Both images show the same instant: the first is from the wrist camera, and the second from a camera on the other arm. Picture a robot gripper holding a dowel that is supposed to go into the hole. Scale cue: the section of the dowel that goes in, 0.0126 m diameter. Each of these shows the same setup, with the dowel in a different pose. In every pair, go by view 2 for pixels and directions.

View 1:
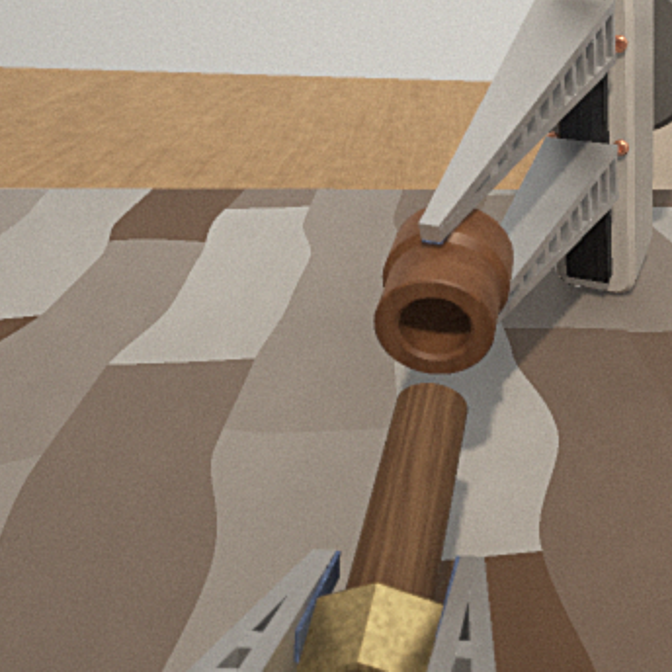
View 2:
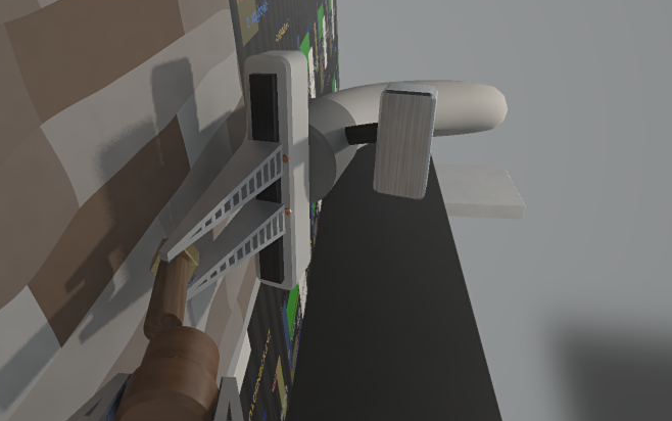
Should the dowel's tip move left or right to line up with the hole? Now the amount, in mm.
right, 8.5 mm
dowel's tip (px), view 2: (163, 328)
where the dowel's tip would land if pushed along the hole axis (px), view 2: (154, 352)

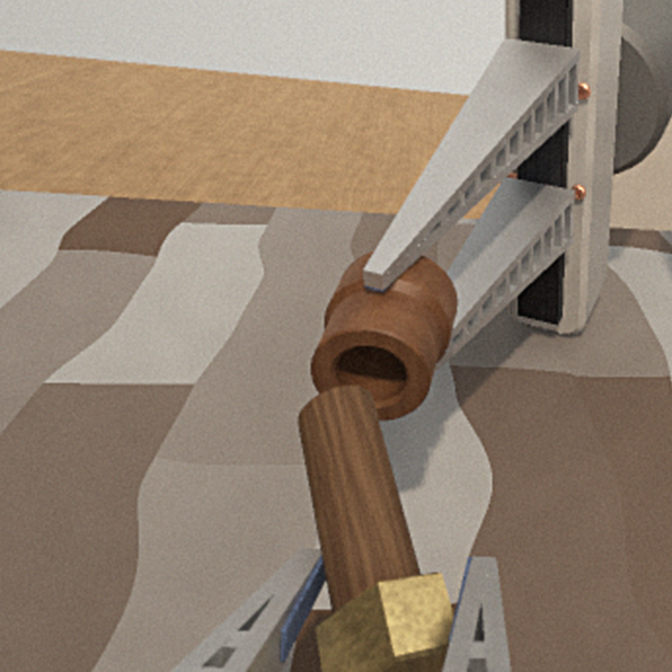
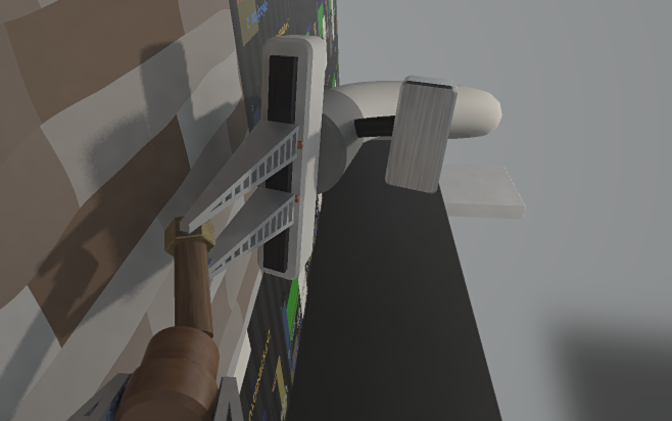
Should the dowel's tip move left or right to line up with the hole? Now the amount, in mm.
left, 2.2 mm
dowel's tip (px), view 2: (194, 338)
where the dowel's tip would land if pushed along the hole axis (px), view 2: (188, 363)

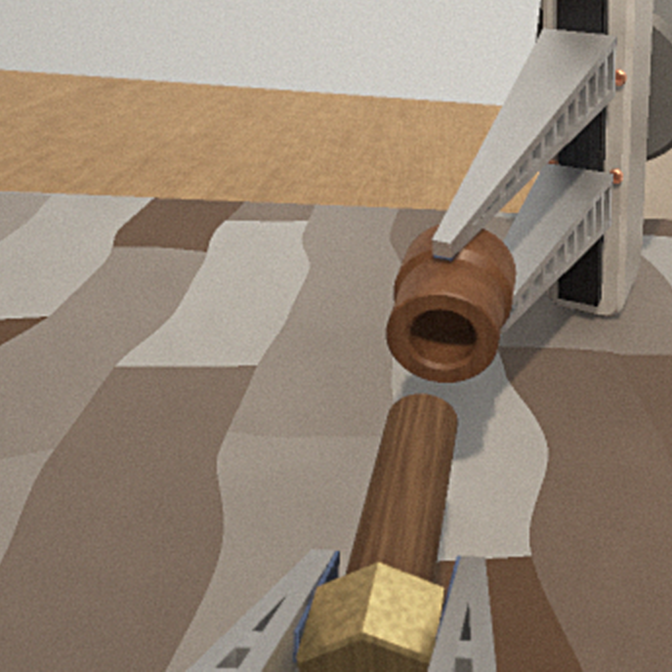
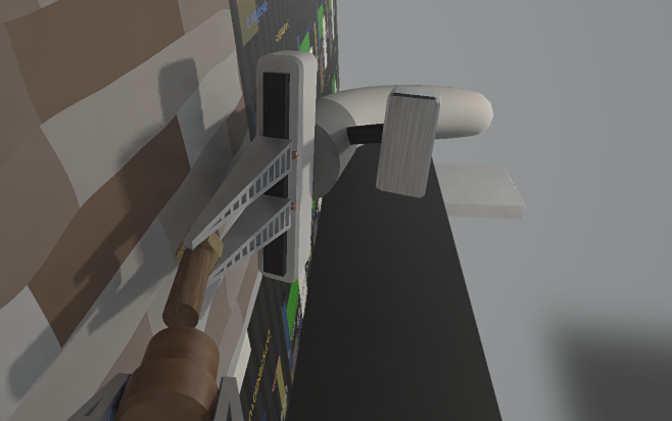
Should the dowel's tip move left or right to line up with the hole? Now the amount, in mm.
right, 4.0 mm
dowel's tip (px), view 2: (180, 317)
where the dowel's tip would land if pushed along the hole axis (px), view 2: (169, 356)

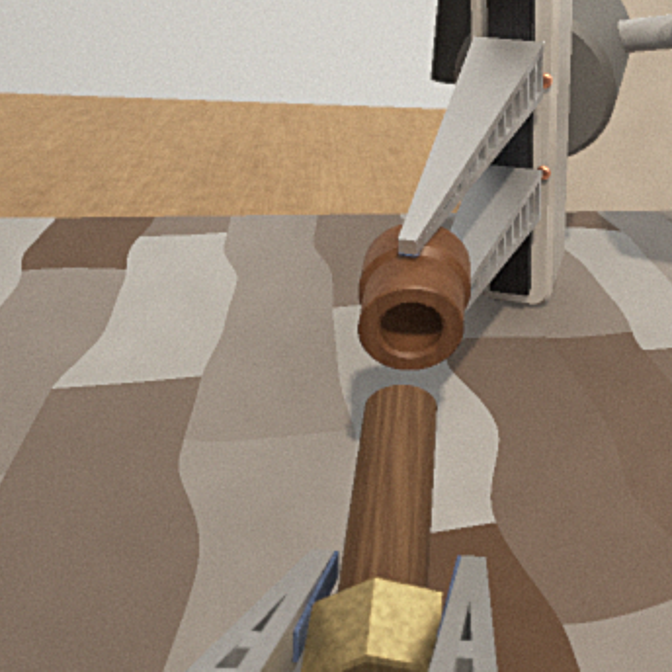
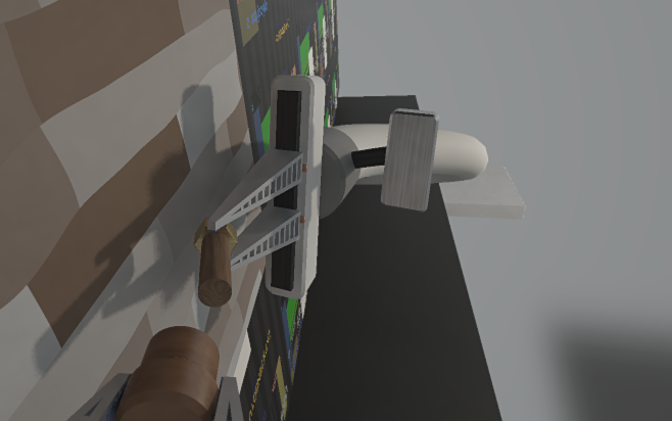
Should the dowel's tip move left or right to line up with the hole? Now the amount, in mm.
left, 5.7 mm
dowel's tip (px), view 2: (215, 293)
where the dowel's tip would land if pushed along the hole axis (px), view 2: (202, 354)

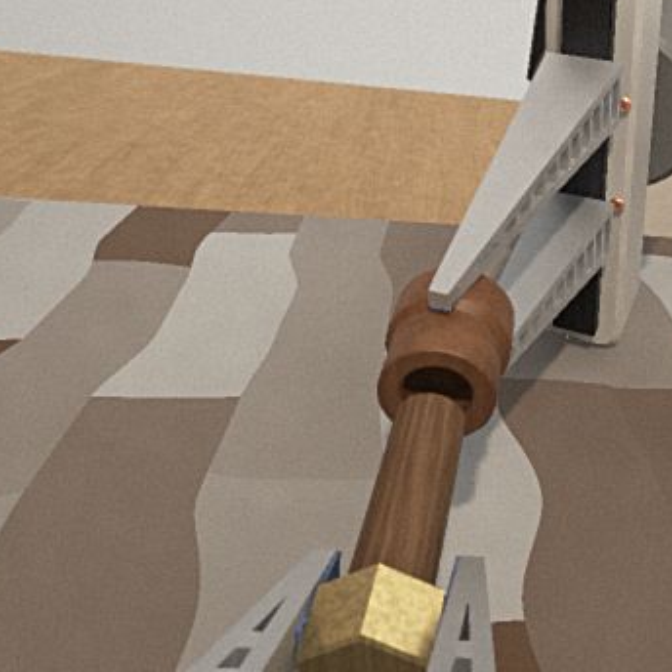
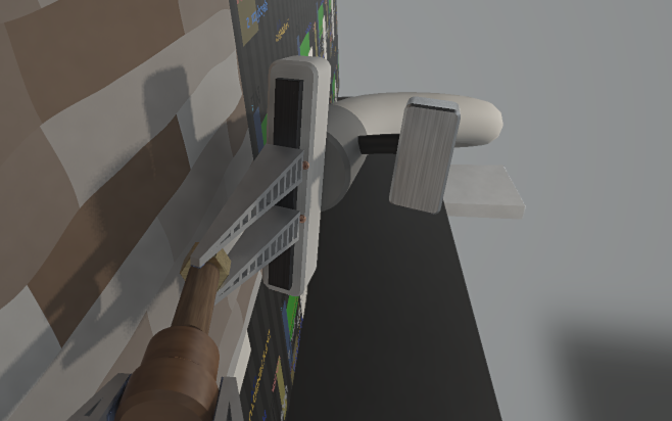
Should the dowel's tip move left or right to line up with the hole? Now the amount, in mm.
0.0 mm
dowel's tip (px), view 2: (186, 340)
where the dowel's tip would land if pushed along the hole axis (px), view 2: (183, 354)
